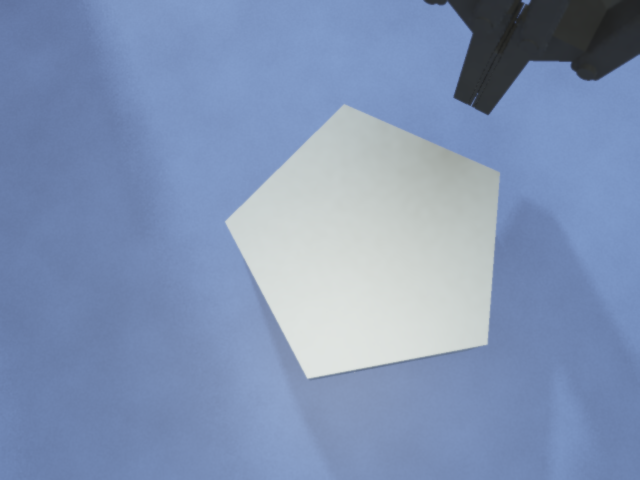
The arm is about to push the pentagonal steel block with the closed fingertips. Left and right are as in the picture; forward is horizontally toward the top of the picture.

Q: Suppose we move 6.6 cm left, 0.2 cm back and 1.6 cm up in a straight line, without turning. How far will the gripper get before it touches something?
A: All the way
